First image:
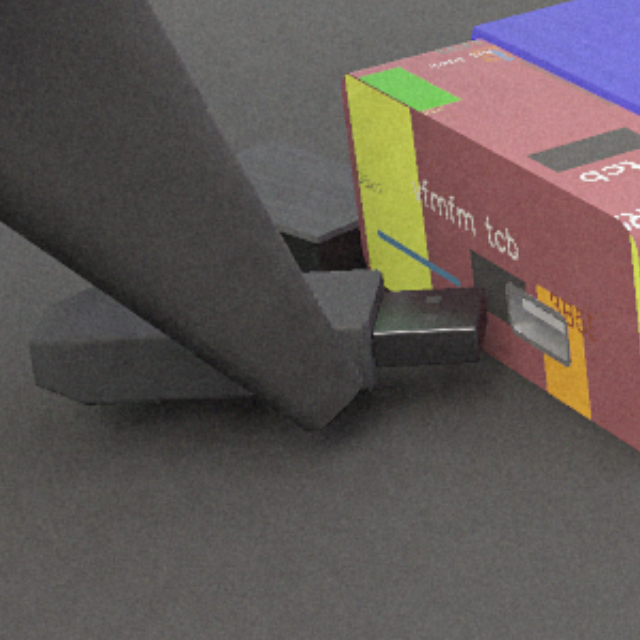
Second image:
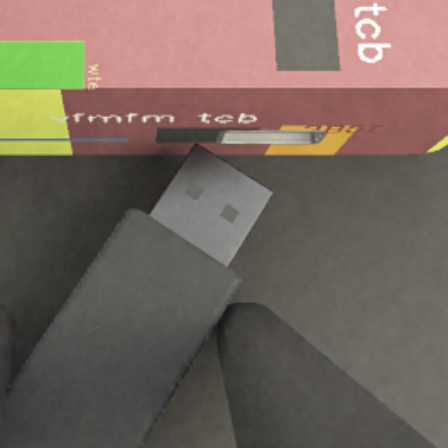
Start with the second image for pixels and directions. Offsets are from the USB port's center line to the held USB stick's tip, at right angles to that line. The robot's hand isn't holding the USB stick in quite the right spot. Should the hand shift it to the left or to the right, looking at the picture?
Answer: It should shift it to the right.
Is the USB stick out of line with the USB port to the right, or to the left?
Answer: left
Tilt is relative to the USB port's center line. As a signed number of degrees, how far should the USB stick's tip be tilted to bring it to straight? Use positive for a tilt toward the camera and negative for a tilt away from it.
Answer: +7°
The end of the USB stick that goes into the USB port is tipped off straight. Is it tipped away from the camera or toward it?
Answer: away
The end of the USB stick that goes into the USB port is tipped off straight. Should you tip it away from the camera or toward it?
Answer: toward
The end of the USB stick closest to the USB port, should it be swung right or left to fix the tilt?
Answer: It should be swung left.
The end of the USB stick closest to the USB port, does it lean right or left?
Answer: It leans right.
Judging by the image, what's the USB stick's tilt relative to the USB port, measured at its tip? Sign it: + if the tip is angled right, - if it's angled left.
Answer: 33°
